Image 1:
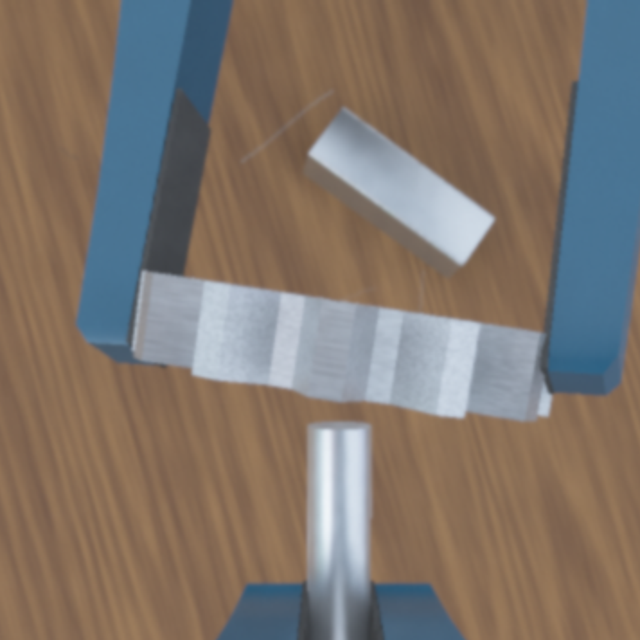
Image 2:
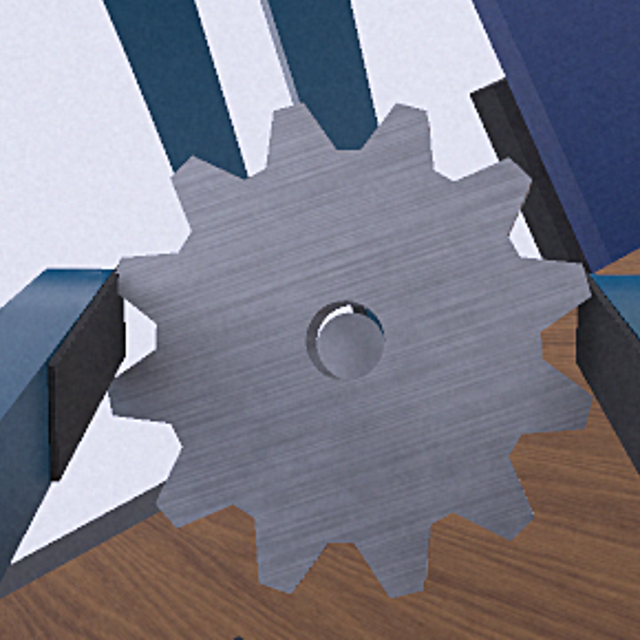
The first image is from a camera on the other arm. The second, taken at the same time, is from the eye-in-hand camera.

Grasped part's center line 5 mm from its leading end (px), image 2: (349, 341)
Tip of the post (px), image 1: (339, 425)
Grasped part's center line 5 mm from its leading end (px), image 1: (345, 339)
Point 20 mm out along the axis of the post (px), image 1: (339, 252)
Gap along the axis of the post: 5.2 mm
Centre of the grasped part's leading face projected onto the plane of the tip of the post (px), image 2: (351, 347)
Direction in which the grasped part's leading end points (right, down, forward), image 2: [0.12, 0.20, 0.97]
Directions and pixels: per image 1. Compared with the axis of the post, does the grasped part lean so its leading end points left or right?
Left
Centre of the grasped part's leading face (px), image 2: (353, 342)
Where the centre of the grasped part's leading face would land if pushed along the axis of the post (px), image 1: (338, 425)
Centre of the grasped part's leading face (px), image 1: (338, 381)
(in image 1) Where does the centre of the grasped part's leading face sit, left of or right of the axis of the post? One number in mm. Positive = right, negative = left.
0.0
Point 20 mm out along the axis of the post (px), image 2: (360, 328)
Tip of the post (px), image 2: (350, 347)
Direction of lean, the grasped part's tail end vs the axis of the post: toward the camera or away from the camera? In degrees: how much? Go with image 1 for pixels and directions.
1° away
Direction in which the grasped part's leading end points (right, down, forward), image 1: [-0.15, 0.98, 0.12]
